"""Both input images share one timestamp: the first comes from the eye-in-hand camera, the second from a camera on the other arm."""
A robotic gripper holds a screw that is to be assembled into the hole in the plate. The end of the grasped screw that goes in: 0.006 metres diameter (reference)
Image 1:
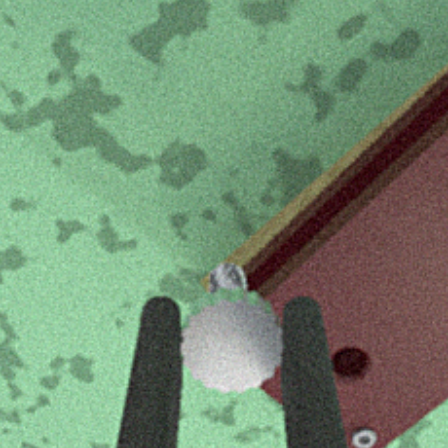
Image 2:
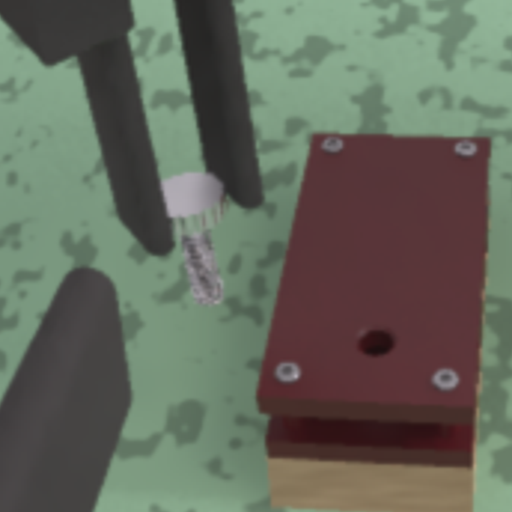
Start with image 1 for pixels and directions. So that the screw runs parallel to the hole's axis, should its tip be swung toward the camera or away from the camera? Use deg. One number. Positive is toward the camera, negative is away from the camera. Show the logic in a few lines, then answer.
Tip at [227, 279]
20 mm back along its center line: [231, 332]
If it were straight, that would be at [226, 346]
The difference has a component of 13.5 px toward the camera
At about 5.89 px/mm, that's 13.5 / 5.89 = 2.3 mm
Its back end leans asin(2.3 / 20) = 7° that way, so its tip points away from the camera
=> 7

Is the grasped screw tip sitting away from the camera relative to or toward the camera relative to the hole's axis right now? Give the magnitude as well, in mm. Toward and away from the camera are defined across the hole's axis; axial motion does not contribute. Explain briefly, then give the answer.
Image 1: tip at [227, 279], hole at [349, 364]
Image 2: tip at [209, 297], hole at [375, 340]
Let g be the gap along the axis, d the offset away from image 1's camera, and s the offset to the right in image 1
s ≈ -19.5 mm
In image 1 it looks -17.7 mm out along the axis: 0.59 g + 0.81 d + 0.09 s = -17.7
In image 2 it looks 11.0 mm out along the axis: 0.66 g - 0.57 d + 0.49 s = 11.0
Solving: g = 8.7 mm, d = -26.0 mm
=> toward, 26.0 mm
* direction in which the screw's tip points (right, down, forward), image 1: [-0.04, -0.38, 0.92]
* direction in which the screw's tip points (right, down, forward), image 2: [0.06, 0.79, 0.61]
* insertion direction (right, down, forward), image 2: [0.01, 0.71, 0.70]
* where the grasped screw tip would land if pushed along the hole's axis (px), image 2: [215, 326]
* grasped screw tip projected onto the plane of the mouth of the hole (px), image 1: [227, 255]

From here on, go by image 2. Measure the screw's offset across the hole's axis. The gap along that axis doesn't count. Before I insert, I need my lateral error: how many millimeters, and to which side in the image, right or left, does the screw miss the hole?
31.0 mm, left

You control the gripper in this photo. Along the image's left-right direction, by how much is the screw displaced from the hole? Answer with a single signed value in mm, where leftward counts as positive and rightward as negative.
+31.0 mm
